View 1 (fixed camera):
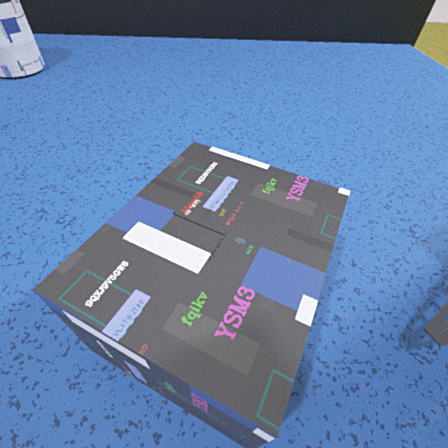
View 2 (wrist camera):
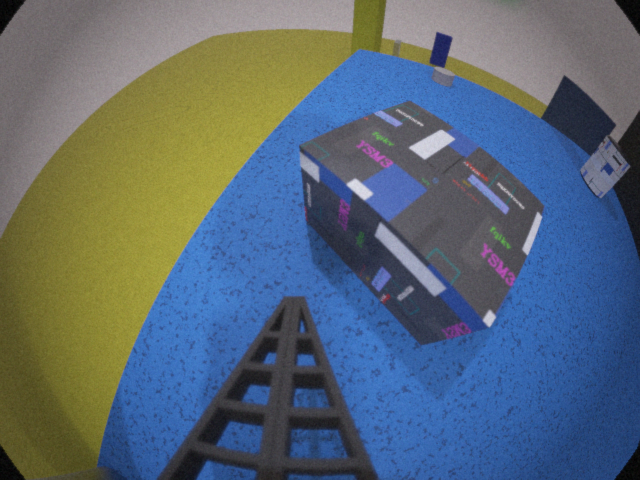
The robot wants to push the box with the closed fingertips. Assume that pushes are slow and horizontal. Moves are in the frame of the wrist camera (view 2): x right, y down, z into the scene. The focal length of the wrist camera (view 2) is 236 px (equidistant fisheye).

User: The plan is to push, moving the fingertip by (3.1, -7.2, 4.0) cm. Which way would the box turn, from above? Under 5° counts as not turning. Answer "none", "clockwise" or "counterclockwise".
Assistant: clockwise

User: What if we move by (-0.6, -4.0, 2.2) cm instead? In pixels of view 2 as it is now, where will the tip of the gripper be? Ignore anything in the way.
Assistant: (287, 209)

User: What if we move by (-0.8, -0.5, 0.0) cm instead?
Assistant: (273, 290)

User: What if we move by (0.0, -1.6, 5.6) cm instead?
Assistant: (304, 254)

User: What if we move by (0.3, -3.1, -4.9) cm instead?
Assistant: (281, 205)

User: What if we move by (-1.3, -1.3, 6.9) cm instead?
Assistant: (285, 257)

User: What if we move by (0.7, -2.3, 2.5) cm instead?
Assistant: (314, 243)

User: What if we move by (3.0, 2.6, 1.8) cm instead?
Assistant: (359, 342)

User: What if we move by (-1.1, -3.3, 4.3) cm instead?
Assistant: (283, 227)
